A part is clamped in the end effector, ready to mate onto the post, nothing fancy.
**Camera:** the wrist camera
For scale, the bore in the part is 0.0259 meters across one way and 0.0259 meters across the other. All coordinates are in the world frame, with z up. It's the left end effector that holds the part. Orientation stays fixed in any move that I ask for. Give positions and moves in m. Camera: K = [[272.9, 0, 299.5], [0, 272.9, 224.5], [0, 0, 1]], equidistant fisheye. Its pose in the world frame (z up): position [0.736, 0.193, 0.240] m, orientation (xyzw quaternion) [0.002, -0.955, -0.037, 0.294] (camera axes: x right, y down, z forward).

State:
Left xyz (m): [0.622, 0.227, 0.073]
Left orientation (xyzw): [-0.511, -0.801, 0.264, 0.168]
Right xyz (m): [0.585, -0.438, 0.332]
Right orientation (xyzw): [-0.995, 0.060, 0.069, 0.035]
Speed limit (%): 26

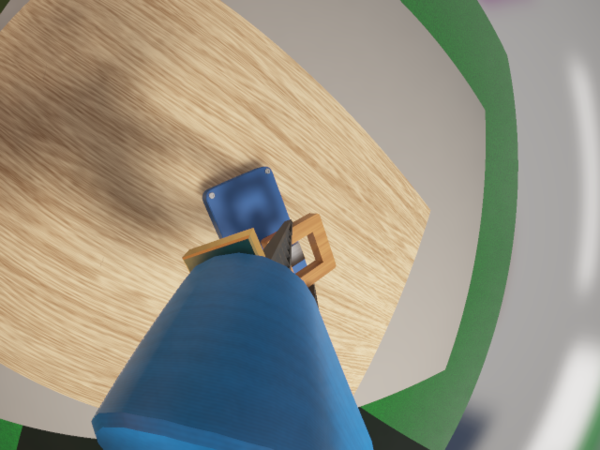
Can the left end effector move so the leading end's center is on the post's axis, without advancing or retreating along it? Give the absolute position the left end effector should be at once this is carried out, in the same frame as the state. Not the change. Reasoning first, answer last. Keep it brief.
Now at [0.622, 0.227, 0.073]
Move by [-0.002, 0.002, 0.000]
x: 0.622 - 0.002 = 0.620
y: 0.227 + 0.002 = 0.229
z: 0.073 + 0.000 = 0.073
So: [0.620, 0.229, 0.073]
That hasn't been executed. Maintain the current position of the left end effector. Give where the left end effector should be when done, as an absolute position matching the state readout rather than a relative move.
[0.622, 0.227, 0.073]
